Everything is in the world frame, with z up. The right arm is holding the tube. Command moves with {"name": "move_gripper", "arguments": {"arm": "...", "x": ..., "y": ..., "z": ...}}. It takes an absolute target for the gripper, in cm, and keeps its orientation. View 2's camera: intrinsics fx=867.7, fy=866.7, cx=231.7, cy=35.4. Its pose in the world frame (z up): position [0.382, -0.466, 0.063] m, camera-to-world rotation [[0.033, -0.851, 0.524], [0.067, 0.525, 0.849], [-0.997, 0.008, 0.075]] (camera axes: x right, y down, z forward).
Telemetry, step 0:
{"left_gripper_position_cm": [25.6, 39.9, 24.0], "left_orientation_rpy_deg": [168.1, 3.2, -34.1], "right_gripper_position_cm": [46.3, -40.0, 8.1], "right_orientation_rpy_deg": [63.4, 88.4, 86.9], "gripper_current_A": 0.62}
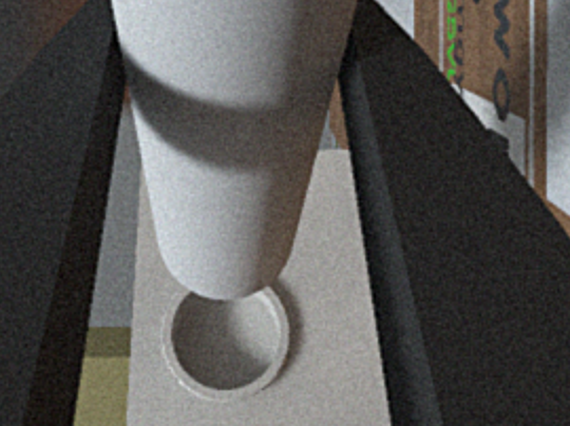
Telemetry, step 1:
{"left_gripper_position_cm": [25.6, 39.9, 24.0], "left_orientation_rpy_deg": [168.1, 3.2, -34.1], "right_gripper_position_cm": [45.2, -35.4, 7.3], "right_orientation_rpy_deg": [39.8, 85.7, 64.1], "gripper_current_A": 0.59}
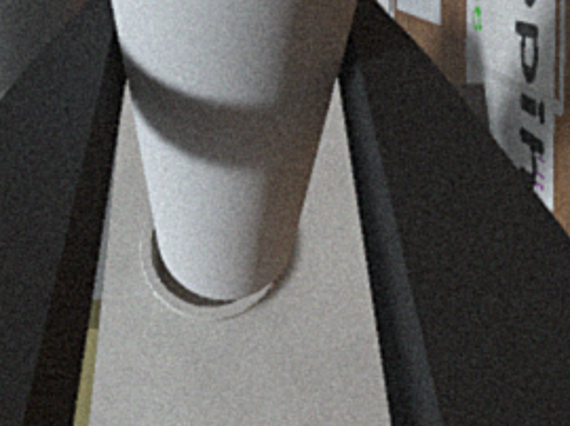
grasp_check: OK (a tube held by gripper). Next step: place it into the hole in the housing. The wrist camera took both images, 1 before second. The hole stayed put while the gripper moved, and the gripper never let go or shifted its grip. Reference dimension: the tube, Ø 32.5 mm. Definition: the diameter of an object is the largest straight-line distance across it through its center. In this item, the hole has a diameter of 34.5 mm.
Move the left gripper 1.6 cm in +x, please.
{"name": "move_gripper", "arguments": {"arm": "left", "x": 27.2, "y": 39.9, "z": 24.0}}
